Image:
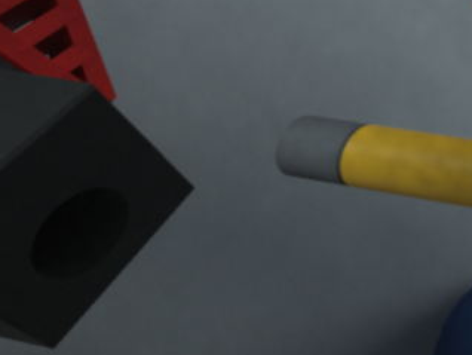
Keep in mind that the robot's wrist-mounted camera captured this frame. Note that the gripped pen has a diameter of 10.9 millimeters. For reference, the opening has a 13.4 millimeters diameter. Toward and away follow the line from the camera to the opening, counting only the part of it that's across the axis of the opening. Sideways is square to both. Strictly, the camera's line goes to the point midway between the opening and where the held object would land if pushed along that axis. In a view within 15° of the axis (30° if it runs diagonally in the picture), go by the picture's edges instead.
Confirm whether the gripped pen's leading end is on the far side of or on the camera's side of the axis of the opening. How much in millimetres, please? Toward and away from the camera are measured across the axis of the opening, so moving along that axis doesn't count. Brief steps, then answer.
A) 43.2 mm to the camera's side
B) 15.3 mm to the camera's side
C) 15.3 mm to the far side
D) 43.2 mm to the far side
Leading end at (296, 144), opening at (83, 232)
Gap along the axis ≈ 16.4 mm
Pushed straight in, it lands at (219, 132)
Its miss has a component of 77.2 px away from the camera
Scale that way ≈ 5.05 px/mm
Offset = 77.2 / 5.05 = 15.3 mm
=> C
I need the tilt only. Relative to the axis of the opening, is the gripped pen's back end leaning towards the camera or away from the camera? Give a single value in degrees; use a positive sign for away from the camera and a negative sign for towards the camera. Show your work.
If it were straight, the gripped pen would be seen about 52° from end-on
It's seen about 48° from end-on
Its back end leans 52 - 48 = 4° towards the camera, so its leading end points away from the camera
=> -4
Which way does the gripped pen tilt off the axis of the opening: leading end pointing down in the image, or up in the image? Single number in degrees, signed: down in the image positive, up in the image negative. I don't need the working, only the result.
0
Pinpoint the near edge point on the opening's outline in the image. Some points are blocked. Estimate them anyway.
(38, 229)
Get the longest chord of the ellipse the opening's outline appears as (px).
116 px
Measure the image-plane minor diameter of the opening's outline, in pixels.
70 px
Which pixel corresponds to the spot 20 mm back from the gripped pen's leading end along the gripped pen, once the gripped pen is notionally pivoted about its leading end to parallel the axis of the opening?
(395, 160)
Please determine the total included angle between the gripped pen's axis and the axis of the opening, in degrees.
5 degrees
